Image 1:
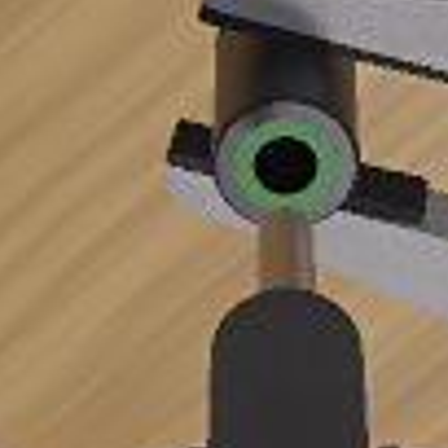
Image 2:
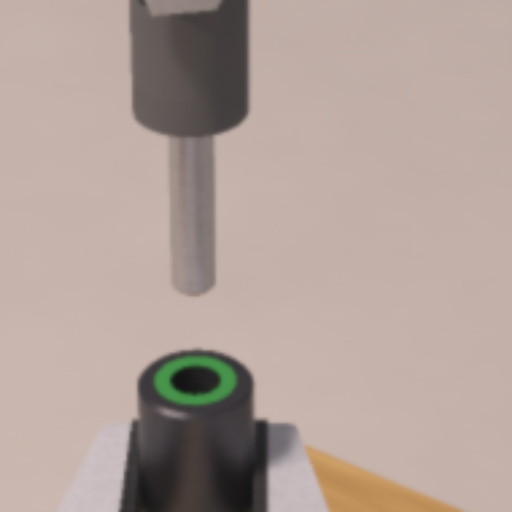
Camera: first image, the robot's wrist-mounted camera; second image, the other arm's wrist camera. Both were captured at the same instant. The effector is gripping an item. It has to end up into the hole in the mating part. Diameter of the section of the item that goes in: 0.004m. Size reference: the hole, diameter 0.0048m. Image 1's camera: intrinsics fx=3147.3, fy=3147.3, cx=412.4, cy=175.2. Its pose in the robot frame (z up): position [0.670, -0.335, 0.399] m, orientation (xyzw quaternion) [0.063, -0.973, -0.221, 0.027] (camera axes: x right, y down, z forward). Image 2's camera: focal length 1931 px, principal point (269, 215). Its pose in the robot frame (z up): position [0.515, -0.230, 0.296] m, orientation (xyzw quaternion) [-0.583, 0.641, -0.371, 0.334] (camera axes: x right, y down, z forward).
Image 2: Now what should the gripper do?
It's lined up and straight, so guide it straight in.
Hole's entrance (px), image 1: (285, 165)
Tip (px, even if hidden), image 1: (285, 229)
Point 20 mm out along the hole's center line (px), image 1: (286, 296)
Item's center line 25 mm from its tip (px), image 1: (287, 410)
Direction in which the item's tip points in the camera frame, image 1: [-0.04, -0.43, 0.90]
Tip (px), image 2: (193, 287)
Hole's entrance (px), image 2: (195, 380)
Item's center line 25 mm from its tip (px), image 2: (189, 34)
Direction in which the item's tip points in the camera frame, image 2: [-0.01, 0.86, 0.52]
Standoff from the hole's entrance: 10 mm
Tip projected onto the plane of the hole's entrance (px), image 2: (195, 380)
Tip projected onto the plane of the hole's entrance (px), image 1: (284, 165)
